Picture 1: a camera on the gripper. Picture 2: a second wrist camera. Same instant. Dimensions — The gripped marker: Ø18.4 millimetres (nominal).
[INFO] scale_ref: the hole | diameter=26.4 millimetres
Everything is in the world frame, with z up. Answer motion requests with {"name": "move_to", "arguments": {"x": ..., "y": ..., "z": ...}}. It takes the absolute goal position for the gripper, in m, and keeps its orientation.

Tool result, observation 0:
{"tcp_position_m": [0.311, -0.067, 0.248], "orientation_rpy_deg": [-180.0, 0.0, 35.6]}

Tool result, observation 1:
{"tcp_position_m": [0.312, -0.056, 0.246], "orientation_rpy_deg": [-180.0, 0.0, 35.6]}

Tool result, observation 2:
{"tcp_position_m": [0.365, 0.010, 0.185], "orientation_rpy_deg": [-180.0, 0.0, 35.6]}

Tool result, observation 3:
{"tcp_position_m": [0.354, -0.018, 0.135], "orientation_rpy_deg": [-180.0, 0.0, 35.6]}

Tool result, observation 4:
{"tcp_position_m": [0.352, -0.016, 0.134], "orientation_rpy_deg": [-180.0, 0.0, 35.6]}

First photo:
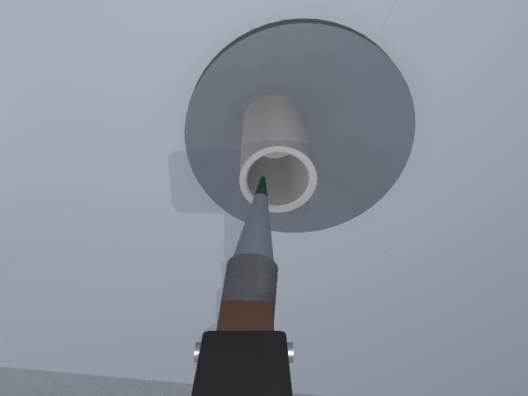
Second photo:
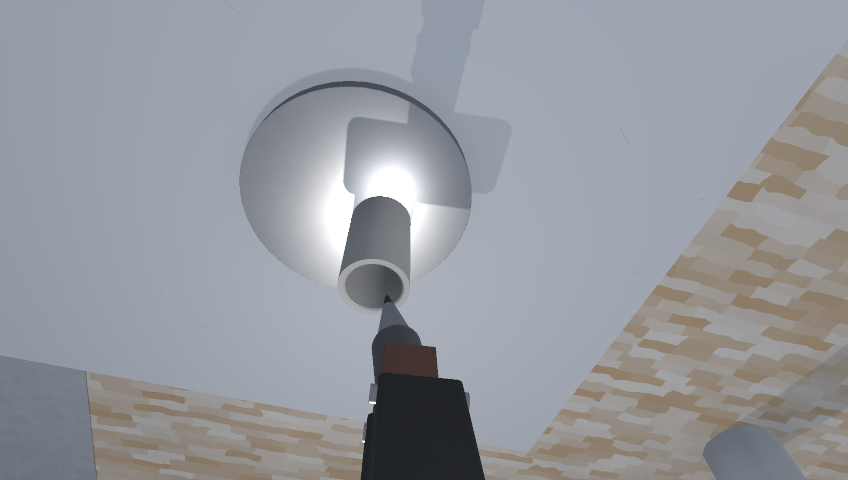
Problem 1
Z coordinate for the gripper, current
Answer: 0.134
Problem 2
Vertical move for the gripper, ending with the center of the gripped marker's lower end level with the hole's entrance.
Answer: {"name": "move_to", "arguments": {"x": 0.352, "y": -0.016, "z": 0.132}}
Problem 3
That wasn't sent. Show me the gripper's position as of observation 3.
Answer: [0.354, -0.018, 0.135]
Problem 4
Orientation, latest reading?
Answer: [-180.0, 0.0, 35.6]
